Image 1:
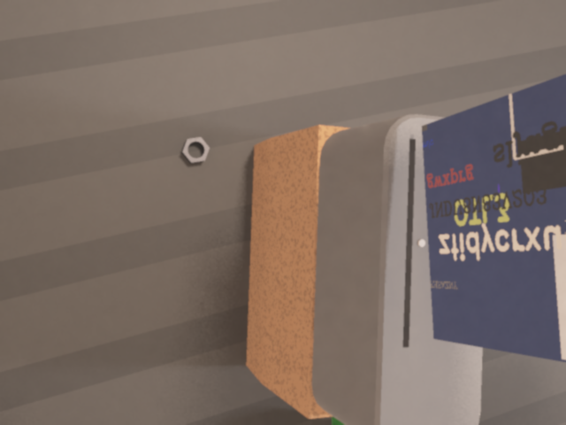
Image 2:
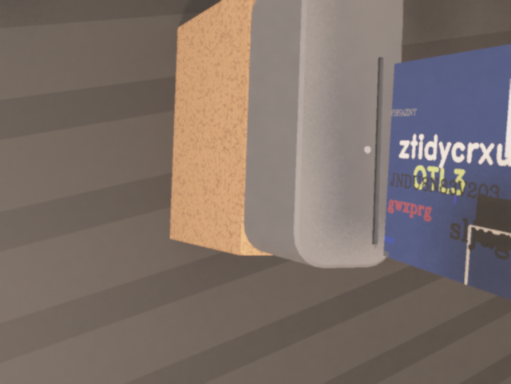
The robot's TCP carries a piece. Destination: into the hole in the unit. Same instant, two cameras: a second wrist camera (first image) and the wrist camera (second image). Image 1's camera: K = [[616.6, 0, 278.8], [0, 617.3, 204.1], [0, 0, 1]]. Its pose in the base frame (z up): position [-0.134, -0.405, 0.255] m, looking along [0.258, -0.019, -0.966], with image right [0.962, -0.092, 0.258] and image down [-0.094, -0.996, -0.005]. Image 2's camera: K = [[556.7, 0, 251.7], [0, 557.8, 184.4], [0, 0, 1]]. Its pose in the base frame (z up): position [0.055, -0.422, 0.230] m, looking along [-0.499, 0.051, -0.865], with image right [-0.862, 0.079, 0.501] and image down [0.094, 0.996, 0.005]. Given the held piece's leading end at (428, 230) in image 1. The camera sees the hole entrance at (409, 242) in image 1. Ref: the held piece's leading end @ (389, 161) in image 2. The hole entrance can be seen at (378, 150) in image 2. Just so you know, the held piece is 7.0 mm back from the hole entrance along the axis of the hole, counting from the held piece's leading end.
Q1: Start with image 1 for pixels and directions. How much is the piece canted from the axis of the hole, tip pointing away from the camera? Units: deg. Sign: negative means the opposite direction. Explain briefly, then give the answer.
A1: Tip at (428, 230)
30 mm back along its center line: (513, 223)
If it were straight, that would be at (515, 236)
The difference has a component of 2.0 px nearer to the camera
At about 3.71 px/mm, that's 2.0 / 3.71 = 0.5 mm
Its back end leans asin(0.5 / 30) = 1° that way, so its tip points further from the camera
So: 1

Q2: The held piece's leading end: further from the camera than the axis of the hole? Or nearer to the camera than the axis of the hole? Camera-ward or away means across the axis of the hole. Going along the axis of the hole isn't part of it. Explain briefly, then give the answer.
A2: Image 1: tip at (428, 230), hole at (409, 242)
Image 2: tip at (389, 161), hole at (378, 150)
Let g be the gap along the axis, d the offset away from image 1's camera, and s the offset downward in image 1
s ≈ -3.5 mm
In image 1 it looks 4.5 mm out along the axis: 0.57 g + 0.82 d + 0.02 s = 4.5
In image 2 it looks 2.9 mm out along the axis: 0.58 g - 0.8 d + 0.16 s = 2.9
Solving: g = 7.0 mm, d = 0.7 mm
So: Further

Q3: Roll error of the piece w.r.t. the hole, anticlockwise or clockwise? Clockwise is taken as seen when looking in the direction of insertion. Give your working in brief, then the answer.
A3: Across its tip, its midline runs from (422, 131) to (434, 333)
Matched to the hole, that would run from (426, 131) to (430, 333)
So it's rolled about 2° anticlockwise
So: Anticlockwise

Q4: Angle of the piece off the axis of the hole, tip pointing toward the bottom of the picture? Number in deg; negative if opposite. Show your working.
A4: Tip at (428, 230)
30 mm back along its center line: (513, 223)
If it were straight, that would be at (515, 236)
The difference has a component of 13.3 px toward the top of the picture
At about 4.78 px/mm, that's 13.3 / 4.78 = 2.8 mm
Its back end leans asin(2.8 / 30) = 5° that way, so its tip points toward the bottom of the picture
So: 5

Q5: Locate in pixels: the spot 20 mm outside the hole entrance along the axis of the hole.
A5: (458, 247)

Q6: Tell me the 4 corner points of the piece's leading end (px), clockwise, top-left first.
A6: (421, 131), (424, 131), (435, 333), (432, 333)

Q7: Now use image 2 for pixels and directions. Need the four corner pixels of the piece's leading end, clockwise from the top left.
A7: (393, 68), (396, 69), (385, 250), (383, 250)

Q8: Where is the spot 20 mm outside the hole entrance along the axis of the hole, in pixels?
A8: (423, 146)

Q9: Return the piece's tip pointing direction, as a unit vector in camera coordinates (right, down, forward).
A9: [-0.39, -0.09, 0.92]

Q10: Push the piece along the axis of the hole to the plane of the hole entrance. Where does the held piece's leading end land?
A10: (375, 162)

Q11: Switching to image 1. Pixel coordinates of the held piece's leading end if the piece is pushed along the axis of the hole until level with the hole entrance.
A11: (412, 229)
